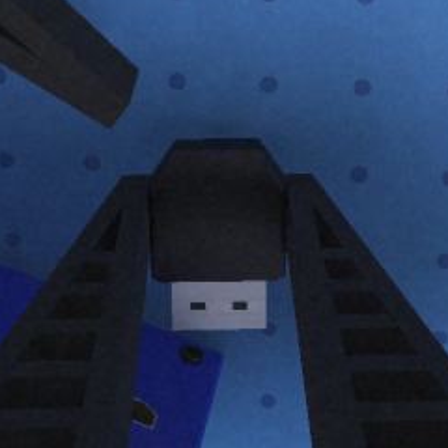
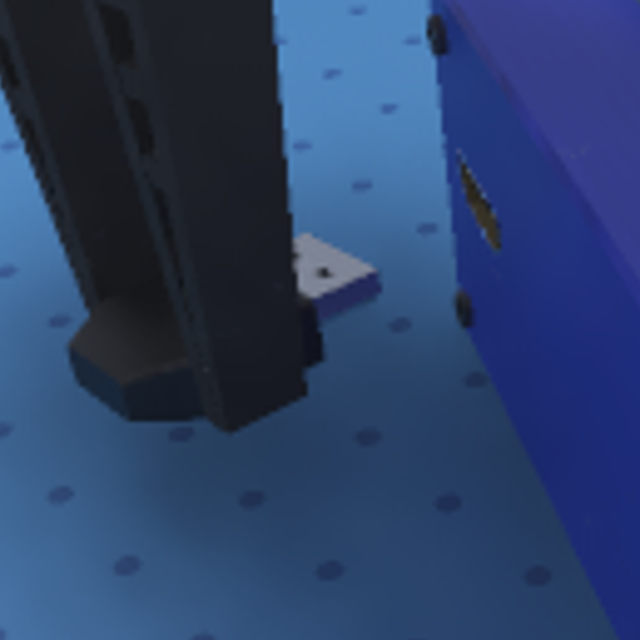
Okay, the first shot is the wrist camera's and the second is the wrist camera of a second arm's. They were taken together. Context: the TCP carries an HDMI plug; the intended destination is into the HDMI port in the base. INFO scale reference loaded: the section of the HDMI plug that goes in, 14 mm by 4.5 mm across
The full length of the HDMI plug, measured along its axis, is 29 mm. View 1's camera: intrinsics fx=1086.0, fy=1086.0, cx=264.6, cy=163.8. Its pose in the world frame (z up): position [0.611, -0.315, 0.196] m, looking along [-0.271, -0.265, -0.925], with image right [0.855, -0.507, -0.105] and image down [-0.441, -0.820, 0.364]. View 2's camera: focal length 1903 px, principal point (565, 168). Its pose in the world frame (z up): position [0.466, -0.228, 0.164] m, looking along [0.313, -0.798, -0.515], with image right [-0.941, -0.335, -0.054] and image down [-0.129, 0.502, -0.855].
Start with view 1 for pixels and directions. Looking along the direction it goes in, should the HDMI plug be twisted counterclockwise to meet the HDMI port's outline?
No.
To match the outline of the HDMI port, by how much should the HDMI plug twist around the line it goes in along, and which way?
Clockwise, 9°.
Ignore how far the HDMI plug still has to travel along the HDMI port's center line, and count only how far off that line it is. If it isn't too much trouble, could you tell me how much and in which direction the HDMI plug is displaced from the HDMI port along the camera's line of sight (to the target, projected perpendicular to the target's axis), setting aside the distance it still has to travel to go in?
11.3 mm away from the camera
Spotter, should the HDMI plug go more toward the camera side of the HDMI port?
Yes
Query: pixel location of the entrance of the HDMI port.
(109, 400)
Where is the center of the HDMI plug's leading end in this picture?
(219, 323)
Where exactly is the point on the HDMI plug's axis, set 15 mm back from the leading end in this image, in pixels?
(218, 234)
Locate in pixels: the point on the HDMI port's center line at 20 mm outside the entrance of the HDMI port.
(154, 290)
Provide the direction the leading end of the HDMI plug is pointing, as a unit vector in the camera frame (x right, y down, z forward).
[-0.01, 0.93, 0.38]
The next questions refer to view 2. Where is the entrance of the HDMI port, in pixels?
(480, 207)
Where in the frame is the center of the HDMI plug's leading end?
(346, 268)
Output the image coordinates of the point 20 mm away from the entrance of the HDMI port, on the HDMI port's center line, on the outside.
(282, 250)
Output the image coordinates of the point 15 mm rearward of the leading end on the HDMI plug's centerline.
(223, 324)
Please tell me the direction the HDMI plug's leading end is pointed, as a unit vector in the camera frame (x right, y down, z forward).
[0.77, -0.35, 0.53]
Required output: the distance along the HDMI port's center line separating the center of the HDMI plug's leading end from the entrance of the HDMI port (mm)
12.5 mm
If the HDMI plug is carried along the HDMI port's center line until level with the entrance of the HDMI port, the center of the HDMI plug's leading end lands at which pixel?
(460, 243)
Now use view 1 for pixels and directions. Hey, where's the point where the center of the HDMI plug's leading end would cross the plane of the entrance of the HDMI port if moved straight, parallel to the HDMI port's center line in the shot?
(191, 386)
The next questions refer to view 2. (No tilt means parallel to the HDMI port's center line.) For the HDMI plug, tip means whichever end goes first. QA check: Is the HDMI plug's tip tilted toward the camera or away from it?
The tip is tilted 18° away from the camera.
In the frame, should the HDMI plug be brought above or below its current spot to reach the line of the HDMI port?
Above
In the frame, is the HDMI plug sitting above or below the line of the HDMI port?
Below
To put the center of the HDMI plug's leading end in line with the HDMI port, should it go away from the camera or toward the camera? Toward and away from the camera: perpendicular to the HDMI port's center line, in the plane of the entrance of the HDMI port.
toward
